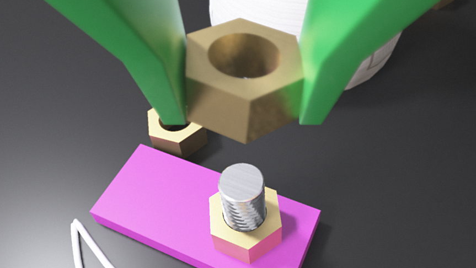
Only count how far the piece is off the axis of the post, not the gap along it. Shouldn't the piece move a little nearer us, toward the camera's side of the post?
No

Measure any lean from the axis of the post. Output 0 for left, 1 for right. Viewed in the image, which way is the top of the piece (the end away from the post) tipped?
1

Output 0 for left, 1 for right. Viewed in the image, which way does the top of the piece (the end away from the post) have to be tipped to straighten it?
0

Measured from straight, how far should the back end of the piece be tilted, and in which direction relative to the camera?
3°, toward the camera

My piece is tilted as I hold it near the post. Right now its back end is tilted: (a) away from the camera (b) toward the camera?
a

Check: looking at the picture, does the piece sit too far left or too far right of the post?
Too far right
